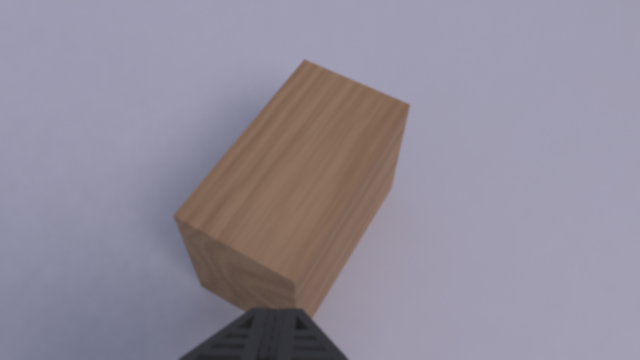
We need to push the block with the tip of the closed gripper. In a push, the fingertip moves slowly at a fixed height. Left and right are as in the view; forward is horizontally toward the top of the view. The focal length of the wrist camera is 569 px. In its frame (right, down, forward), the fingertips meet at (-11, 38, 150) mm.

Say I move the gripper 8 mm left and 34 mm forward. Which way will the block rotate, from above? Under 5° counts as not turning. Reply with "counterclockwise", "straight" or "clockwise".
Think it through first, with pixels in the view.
The push goes from (277, 323) to (256, 212).
In the view, it goes mostly up.
The center of mass is at (301, 199). Projected to the push's height, it's at (300, 163).
The push's line passes left of the center of mass.
Pushing up, left of the center of mass, turns it clockwise.
Answer: clockwise

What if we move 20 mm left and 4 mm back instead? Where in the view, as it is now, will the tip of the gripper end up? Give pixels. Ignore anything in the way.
(198, 338)

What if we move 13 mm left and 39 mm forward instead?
(241, 196)

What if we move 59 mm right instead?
(499, 325)
